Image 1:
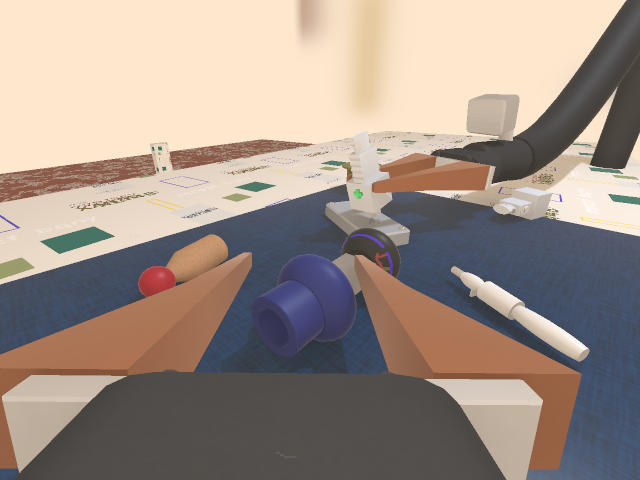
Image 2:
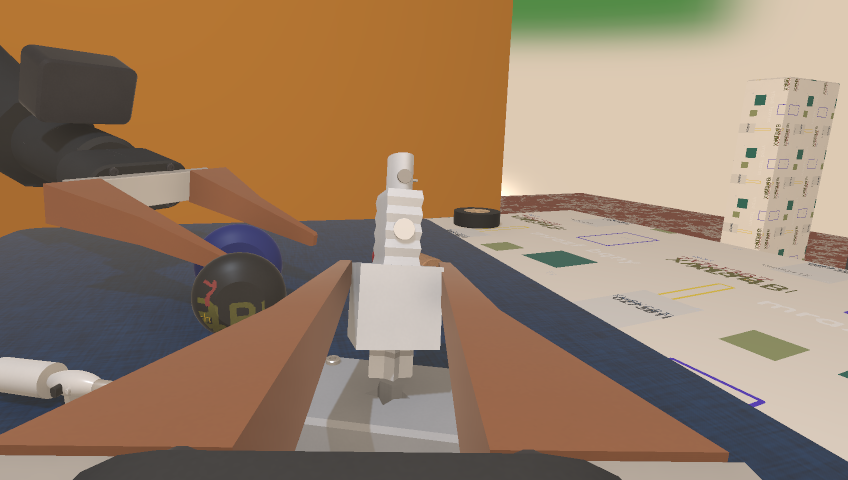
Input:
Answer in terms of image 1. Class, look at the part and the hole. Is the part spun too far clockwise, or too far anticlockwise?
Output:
anticlockwise
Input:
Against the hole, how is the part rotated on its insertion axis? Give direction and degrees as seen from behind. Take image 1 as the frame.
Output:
Anticlockwise 23°
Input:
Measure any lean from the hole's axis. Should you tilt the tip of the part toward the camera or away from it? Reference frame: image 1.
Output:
toward
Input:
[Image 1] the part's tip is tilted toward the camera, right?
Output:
no
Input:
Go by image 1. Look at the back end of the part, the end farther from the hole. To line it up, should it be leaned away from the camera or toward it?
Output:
Away
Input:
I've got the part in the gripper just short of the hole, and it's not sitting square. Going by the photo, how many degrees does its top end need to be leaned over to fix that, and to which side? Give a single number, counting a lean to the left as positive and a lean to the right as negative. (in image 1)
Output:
-12°
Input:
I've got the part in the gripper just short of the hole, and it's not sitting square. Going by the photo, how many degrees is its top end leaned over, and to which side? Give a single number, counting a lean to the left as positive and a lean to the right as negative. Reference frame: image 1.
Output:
12°
